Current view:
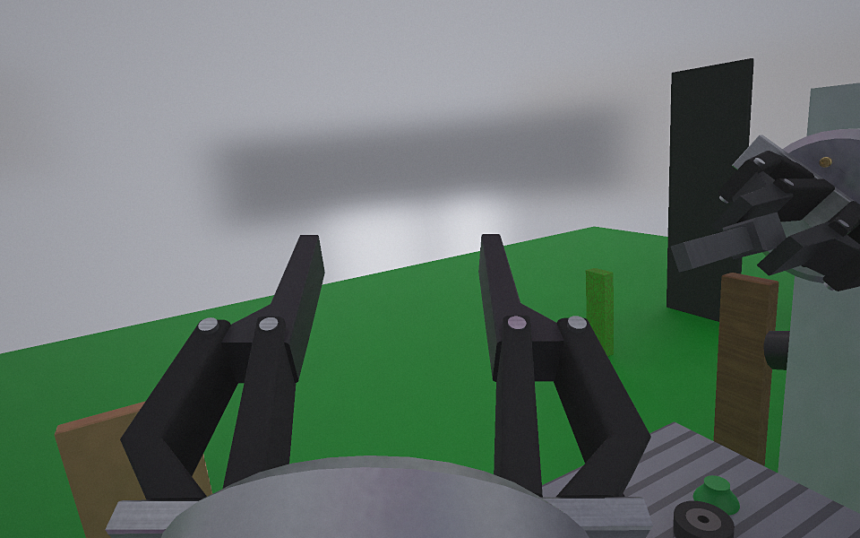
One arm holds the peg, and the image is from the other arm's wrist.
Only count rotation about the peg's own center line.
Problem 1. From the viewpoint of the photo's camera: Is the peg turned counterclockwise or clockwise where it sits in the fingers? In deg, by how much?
29° clockwise
